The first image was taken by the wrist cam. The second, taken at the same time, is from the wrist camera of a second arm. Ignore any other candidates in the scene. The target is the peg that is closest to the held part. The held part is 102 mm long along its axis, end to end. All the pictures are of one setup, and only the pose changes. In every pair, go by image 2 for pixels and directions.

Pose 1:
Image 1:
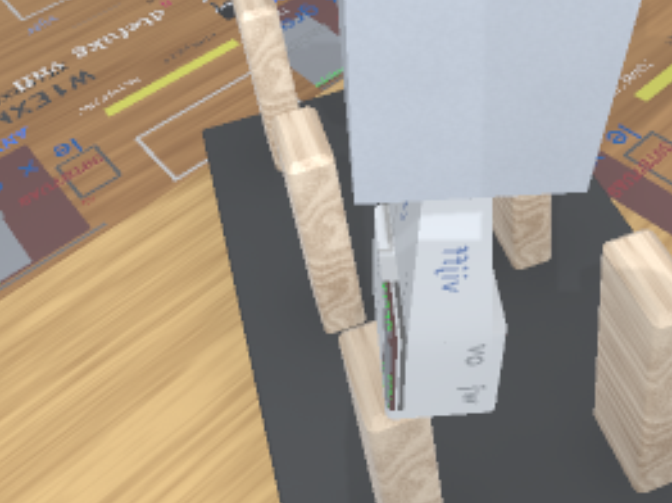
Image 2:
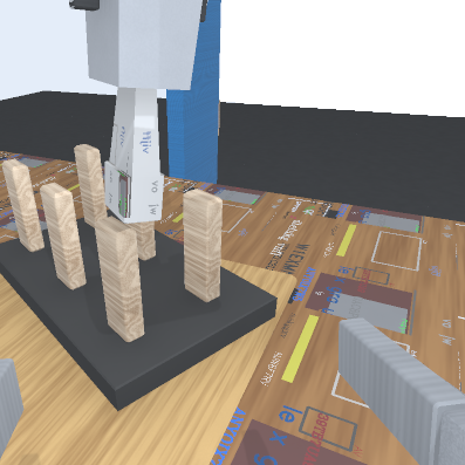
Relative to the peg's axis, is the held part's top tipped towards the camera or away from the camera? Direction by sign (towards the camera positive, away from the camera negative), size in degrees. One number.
-3
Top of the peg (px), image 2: (114, 224)
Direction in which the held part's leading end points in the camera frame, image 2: [-0.08, 0.89, 0.45]
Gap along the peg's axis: 4.3 mm

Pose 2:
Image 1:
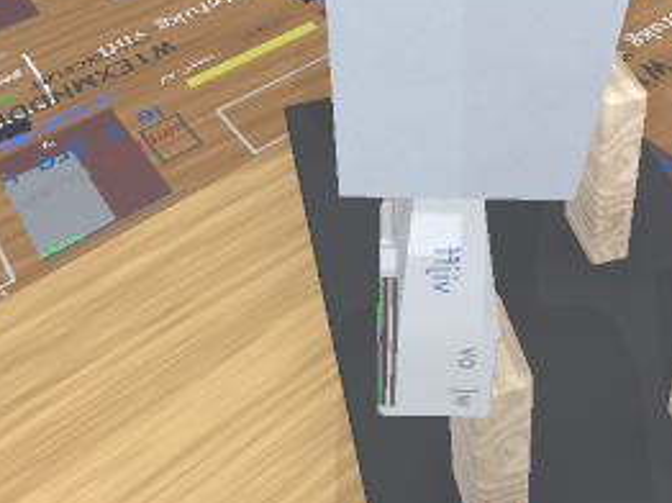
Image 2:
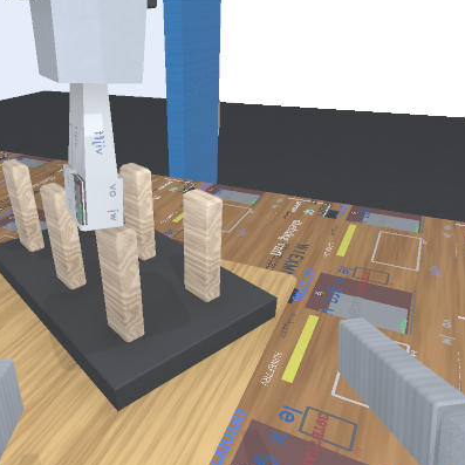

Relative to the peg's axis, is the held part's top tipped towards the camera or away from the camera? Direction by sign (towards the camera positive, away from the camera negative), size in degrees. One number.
-3
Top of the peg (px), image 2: (114, 224)
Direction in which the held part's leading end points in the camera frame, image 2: [-0.04, 0.89, 0.46]
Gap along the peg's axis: 8.6 mm
